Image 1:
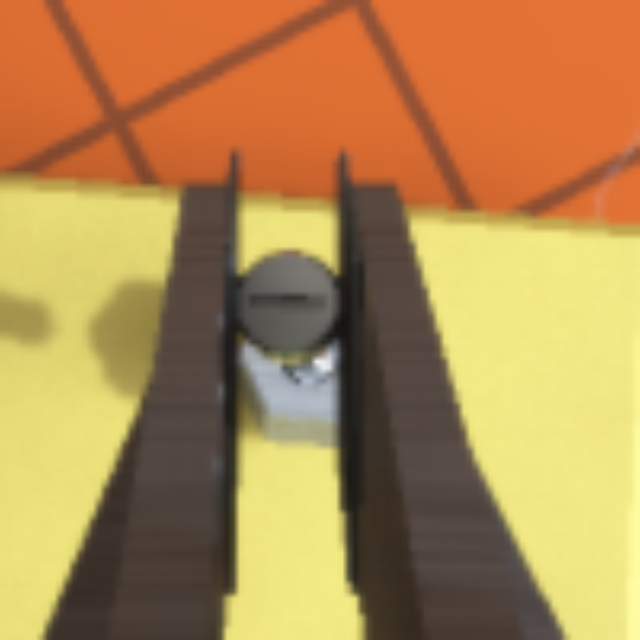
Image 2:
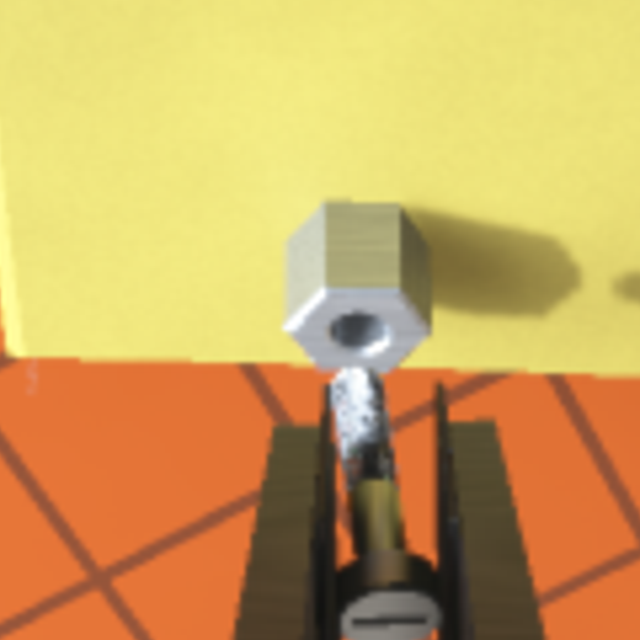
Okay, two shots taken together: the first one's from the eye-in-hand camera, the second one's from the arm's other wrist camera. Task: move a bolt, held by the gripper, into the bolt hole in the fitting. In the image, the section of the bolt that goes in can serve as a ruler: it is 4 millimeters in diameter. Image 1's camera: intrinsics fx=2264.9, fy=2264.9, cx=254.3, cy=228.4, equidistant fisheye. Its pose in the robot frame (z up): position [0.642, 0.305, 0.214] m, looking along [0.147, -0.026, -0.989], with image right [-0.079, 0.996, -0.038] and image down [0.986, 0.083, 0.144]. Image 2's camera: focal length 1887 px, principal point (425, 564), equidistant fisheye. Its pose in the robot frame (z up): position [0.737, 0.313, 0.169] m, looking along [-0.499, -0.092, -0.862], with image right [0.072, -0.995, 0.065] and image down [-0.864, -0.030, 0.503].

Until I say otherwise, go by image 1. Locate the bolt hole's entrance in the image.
(307, 357)

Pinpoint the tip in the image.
(310, 358)

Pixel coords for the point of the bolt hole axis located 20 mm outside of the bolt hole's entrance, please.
(313, 284)

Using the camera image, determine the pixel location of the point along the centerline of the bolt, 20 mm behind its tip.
(290, 309)

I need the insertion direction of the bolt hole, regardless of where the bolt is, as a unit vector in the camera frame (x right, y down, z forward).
[0.00, 0.32, 0.95]

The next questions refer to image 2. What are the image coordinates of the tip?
(357, 383)

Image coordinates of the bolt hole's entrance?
(358, 334)

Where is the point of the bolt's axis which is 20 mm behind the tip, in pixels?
(386, 592)

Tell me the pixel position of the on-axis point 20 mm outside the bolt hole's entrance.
(360, 546)

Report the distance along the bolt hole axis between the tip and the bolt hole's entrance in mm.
6.5 mm

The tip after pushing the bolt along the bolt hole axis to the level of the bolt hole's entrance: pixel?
(357, 318)

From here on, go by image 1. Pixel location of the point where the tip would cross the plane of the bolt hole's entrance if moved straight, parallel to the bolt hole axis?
(308, 380)

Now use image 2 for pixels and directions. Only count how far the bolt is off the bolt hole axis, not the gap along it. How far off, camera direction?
1.9 mm too close to the camera.

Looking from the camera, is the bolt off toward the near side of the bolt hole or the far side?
Near side

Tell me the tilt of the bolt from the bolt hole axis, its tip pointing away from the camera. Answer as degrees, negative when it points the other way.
5

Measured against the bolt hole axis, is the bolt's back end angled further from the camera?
no

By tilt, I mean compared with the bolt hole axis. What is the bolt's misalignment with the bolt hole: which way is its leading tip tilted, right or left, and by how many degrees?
Left, 5 degrees

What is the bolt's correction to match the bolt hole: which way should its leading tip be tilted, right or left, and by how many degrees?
Right, 5 degrees
